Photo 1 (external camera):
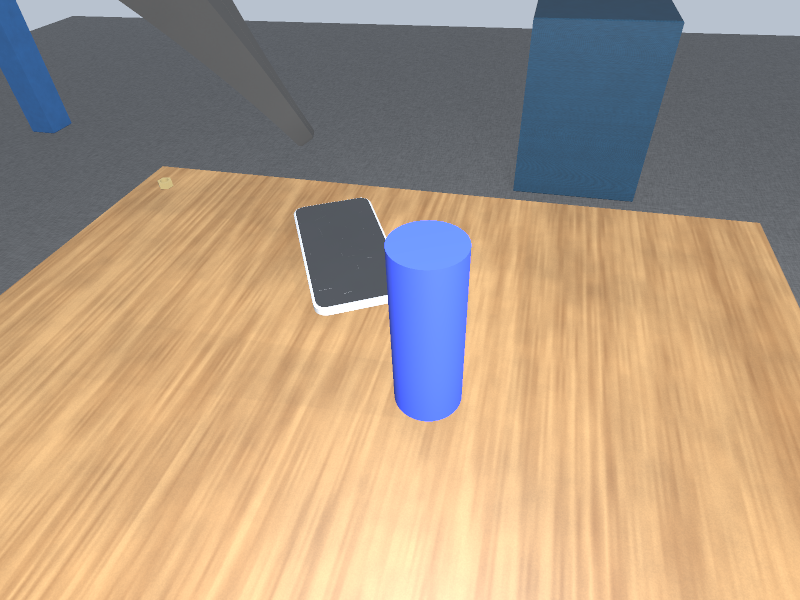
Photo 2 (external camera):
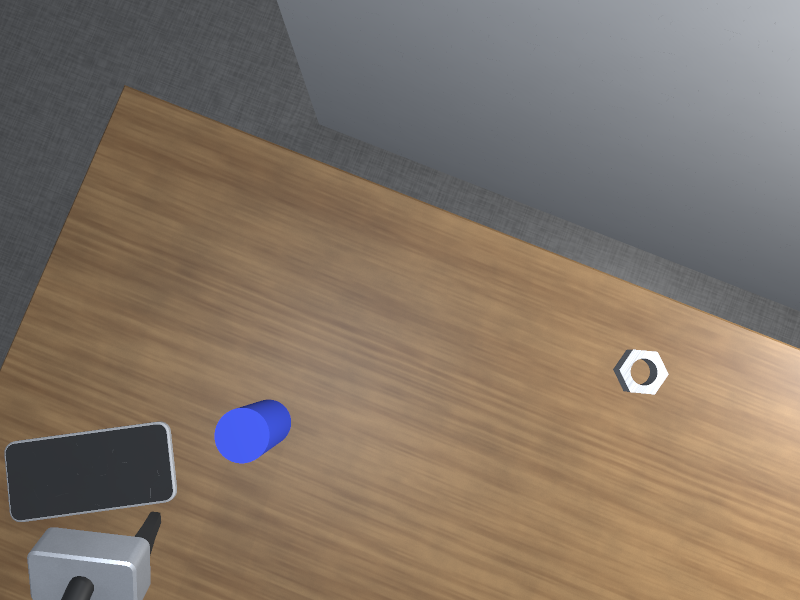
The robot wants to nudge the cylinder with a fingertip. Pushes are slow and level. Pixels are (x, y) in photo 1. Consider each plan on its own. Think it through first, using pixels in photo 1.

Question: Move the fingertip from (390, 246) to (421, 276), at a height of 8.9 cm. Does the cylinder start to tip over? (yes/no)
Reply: Center of mass: (427, 328)
The push is 8.9 cm up, and the edge of the base is 2.1 cm past the center of mass.
Tipping takes table friction over about 0.2, and most tables have more.
Answer: yes

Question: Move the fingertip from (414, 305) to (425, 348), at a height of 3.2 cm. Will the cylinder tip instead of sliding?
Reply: Center of mass: (427, 328)
The push is 3.2 cm up, and the edge of the base is 2.1 cm past the center of mass.
Tipping takes table friction over about 0.7, and most tables have less.
Answer: No
